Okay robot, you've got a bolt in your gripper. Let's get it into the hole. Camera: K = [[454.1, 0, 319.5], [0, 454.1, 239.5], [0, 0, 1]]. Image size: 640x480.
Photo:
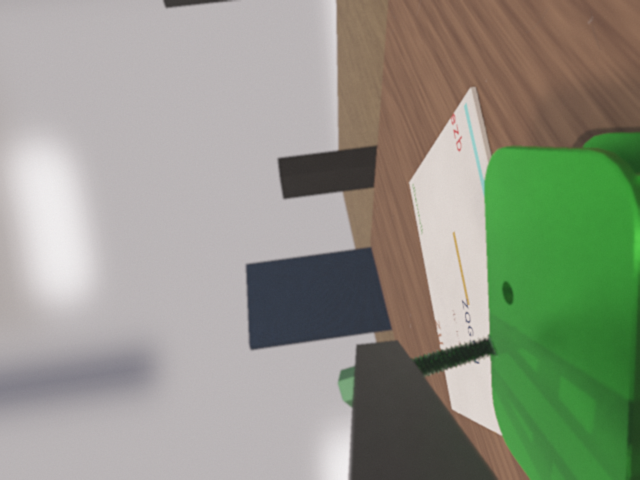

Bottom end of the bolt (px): (493, 344)
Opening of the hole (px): (507, 293)
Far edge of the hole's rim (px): (502, 294)
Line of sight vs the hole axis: 66°
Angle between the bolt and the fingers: 99°
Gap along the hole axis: 0.59 cm
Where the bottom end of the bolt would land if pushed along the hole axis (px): (520, 340)

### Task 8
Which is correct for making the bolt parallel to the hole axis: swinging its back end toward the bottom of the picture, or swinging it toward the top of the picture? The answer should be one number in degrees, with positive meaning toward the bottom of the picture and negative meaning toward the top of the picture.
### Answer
-9

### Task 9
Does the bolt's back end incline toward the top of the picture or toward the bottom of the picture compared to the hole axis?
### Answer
Down

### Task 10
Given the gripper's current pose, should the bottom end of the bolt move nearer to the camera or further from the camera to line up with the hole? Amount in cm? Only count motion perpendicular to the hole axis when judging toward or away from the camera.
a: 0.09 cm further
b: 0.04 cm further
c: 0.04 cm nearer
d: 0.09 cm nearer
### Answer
a

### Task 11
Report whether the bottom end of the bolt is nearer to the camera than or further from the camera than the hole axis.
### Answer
Nearer

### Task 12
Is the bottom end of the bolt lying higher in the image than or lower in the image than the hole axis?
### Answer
Lower

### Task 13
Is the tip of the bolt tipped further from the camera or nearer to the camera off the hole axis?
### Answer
Nearer

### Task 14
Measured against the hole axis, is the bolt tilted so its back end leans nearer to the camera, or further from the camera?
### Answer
Further
